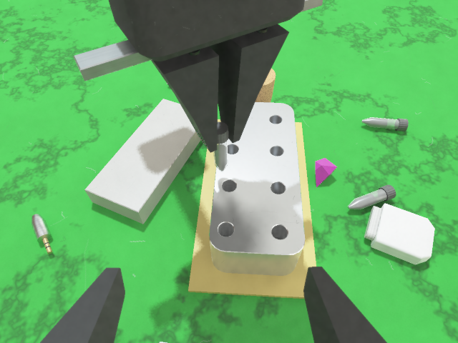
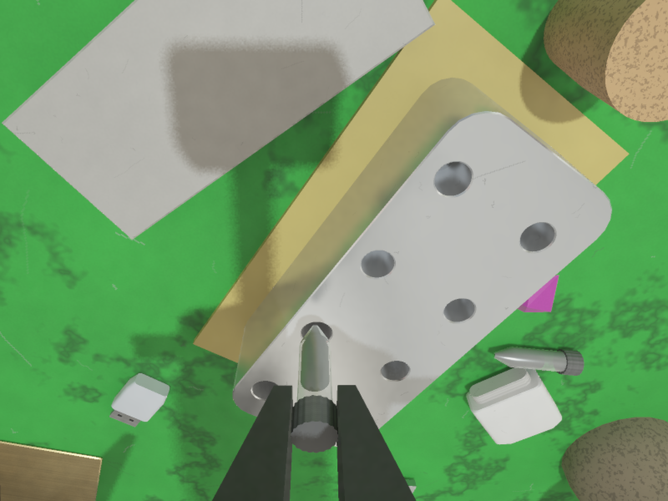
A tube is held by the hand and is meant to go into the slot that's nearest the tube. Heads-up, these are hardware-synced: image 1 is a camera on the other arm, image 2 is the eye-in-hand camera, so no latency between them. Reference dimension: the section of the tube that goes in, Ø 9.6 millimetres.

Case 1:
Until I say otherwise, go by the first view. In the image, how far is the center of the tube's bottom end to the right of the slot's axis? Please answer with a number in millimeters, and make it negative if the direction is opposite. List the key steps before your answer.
Tip at (222, 170), slot at (229, 185)
Gap along the axis ≈ 7.1 mm
Pushed straight in, it lands at (222, 176)
Its miss has a component of 6.7 px to the left
Scale that way ≈ 1.38 px/mm
Offset = 6.7 / 1.38 = 4.9 mm
Answer: -4.9

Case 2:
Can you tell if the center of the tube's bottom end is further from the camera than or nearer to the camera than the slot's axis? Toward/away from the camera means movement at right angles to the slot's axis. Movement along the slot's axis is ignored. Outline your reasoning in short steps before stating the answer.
The first view: tip at (222, 170), slot at (229, 185)
The second view: tip at (315, 327), slot at (316, 333)
Let g be the gap along the axis, d the offset away from the first view's camera, and s the offset to the right in the first view
s ≈ -4.9 mm
In the first view it looks 10.6 mm out along the axis: 0.57 g + 0.82 d + 0.01 s = 10.6
In the second view it looks -1.9 mm out along the axis: 0.69 g - 0.64 d + 0.34 s = -1.9
Solving: g = 7.1 mm, d = 8.0 mm
Answer: further

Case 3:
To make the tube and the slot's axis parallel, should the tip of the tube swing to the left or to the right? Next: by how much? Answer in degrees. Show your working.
Tip at (222, 170)
30 mm back along its center line: (219, 141)
If it were straight, that would be at (220, 142)
The difference has a component of 1.2 px to the left
At about 1.55 px/mm, that's 1.2 / 1.55 = 0.8 mm
Its back end leans asin(0.8 / 30) = 2° that way, so its tip points to the right
Answer: left, 2°

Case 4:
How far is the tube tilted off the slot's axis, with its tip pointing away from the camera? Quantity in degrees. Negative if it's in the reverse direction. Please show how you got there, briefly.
Tip at (222, 170)
30 mm back along its center line: (219, 141)
If it were straight, that would be at (220, 142)
The difference has a component of 1.4 px further from the camera
At about 1.14 px/mm, that's 1.4 / 1.14 = 1.2 mm
Its back end leans asin(1.2 / 30) = 2° that way, so its tip points nearer to the camera
Answer: -2
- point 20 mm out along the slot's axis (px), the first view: (228, 168)
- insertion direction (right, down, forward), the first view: [0.01, 0.61, 0.79]
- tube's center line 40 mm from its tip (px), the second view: (314, 432)
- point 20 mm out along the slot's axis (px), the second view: (316, 378)
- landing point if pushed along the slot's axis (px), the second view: (315, 313)

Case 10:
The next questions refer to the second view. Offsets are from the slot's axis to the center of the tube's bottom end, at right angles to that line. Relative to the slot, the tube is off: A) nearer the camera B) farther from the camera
A

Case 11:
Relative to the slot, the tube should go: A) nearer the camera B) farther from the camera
B
